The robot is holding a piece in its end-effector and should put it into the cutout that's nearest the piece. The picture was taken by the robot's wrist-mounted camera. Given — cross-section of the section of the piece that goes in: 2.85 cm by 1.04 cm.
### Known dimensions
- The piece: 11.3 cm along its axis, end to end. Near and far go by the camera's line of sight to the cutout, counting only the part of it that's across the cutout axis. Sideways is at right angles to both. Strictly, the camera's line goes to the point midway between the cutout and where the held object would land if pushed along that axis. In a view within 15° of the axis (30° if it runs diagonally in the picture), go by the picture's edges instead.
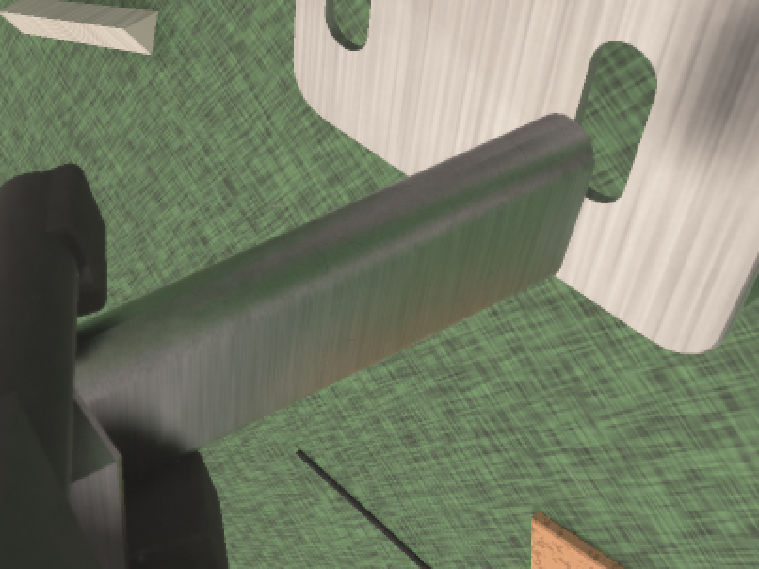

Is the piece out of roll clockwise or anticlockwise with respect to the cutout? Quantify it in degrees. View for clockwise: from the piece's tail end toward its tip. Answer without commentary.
1° clockwise

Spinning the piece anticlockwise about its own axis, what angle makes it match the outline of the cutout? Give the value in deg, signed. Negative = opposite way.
1

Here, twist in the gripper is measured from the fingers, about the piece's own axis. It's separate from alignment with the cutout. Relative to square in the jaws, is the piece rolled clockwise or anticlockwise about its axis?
clockwise

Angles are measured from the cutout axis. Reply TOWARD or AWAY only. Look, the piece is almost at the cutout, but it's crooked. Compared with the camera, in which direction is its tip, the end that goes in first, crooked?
TOWARD

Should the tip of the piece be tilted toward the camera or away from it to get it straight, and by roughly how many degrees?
Away from the camera, 3°

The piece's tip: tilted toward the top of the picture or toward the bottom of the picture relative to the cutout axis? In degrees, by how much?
7° down

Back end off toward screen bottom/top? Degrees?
Toward screen top, 7°

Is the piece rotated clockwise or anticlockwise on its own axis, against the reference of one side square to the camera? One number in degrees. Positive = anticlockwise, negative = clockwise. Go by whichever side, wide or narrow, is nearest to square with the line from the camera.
34

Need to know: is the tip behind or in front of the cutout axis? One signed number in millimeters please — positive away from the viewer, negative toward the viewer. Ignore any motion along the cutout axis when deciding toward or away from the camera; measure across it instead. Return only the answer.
-2.5

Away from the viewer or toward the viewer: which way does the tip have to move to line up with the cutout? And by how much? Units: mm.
2.5 mm away

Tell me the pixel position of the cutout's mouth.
[607, 126]

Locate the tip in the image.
[549, 198]

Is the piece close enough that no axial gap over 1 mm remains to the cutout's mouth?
no

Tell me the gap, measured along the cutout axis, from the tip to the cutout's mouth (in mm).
18.3

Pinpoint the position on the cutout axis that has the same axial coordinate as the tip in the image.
[521, 182]

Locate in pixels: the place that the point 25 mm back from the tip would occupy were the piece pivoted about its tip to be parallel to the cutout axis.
[420, 284]

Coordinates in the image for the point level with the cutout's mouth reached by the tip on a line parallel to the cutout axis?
[636, 141]

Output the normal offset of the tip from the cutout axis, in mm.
4.8
